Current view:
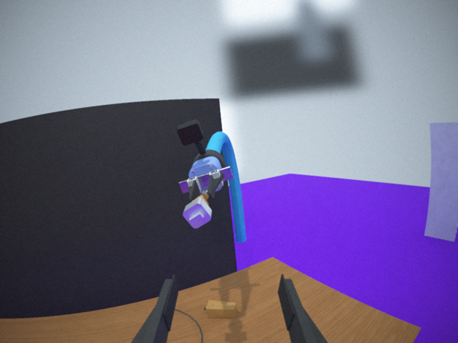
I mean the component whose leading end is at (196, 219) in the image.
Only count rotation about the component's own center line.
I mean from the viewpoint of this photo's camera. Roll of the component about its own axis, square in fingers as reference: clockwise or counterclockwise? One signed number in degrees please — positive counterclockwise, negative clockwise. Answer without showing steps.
16.9
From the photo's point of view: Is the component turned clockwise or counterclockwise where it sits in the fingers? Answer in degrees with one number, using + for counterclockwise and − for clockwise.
16.9
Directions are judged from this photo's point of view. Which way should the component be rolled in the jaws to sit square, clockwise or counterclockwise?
Clockwise
